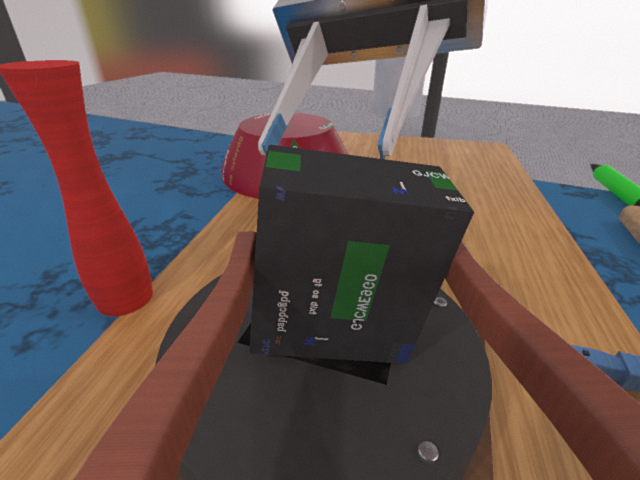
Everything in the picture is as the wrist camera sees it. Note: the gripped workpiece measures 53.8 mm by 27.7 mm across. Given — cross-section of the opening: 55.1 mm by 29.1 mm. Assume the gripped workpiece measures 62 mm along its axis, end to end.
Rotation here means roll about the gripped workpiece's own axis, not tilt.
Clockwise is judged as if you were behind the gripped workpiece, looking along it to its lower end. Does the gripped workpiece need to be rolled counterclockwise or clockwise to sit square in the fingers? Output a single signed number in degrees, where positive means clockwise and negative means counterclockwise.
0

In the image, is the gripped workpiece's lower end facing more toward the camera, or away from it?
Away
